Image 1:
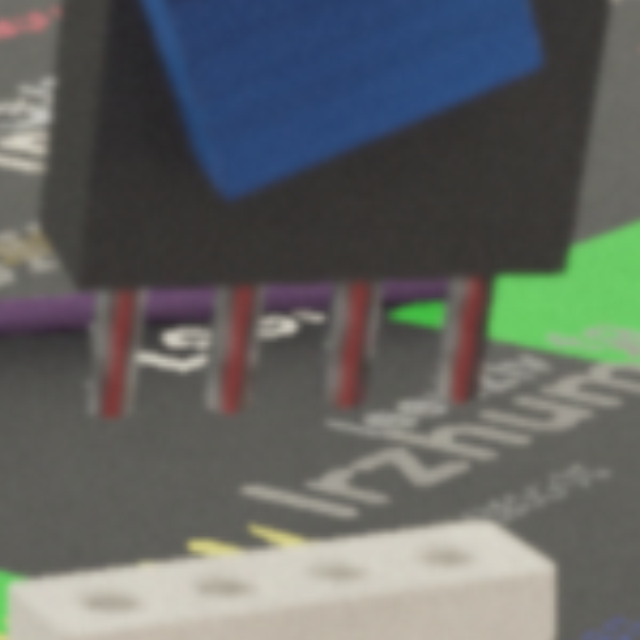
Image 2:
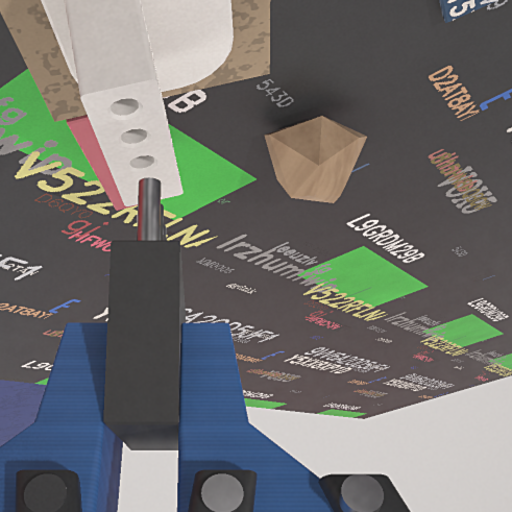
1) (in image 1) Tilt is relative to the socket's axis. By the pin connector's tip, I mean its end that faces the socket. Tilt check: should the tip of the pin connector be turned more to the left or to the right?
right
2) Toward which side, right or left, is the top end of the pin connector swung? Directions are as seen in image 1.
right
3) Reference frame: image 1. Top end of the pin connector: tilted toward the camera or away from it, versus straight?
Toward
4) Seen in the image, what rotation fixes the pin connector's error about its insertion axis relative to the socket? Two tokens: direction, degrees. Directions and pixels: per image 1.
anticlockwise 5
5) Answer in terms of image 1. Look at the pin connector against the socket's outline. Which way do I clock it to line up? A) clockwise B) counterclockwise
B
